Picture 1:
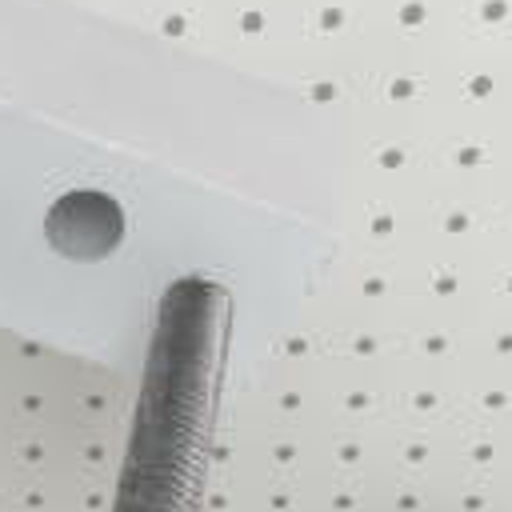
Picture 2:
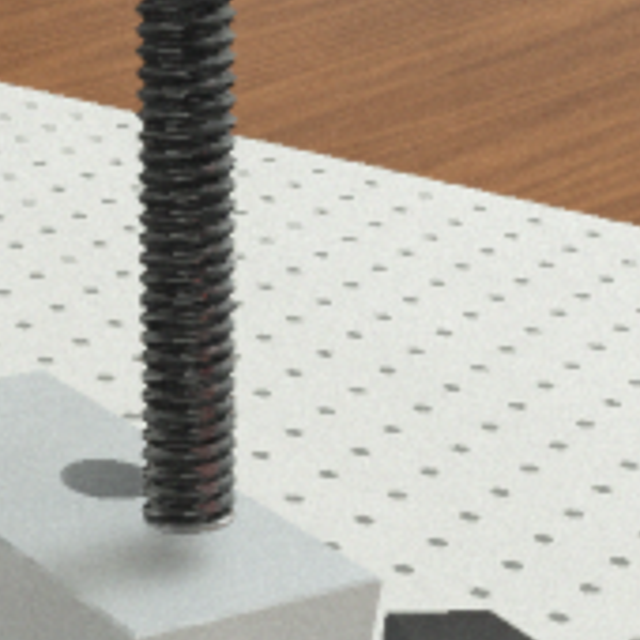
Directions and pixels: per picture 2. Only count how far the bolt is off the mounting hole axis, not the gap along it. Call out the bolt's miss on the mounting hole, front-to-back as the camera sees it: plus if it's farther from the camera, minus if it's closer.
-13 mm

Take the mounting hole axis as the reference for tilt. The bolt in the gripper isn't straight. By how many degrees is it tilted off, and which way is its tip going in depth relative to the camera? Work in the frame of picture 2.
4°, tip toward the camera

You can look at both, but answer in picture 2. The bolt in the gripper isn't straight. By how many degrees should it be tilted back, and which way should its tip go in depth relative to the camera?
4°, tip away from the camera

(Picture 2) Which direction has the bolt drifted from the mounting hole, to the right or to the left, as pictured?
It has drifted to the right.

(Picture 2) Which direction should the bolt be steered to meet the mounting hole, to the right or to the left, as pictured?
It should be steered to the left.

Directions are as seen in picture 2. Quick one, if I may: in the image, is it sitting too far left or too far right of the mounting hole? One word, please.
right

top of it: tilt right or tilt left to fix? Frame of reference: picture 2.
right

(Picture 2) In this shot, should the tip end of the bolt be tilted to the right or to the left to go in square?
It should be tilted to the left.

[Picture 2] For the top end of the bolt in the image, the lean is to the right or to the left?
left
